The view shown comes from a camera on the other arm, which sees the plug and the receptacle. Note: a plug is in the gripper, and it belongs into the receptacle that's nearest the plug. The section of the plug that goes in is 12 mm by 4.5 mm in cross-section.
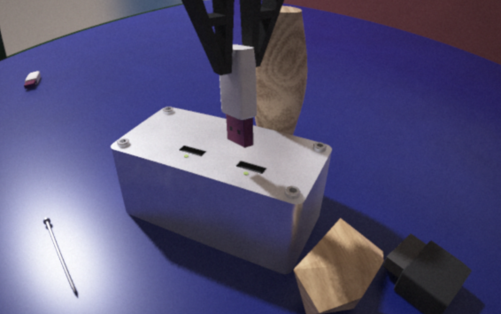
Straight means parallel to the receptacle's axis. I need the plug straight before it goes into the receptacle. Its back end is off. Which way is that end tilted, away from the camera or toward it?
Away from the camera.
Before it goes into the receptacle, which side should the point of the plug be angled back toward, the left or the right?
It should be angled back toward the left.
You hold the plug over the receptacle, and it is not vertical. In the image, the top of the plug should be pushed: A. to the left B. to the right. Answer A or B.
B
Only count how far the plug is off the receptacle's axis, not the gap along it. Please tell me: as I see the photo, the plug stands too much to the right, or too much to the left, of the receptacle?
Too much to the left
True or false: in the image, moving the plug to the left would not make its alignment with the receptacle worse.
False
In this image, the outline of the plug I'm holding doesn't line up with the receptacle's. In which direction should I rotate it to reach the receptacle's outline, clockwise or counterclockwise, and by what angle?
Counterclockwise, 28°.
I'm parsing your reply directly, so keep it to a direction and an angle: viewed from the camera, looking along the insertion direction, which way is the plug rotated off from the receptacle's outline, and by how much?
clockwise 28°
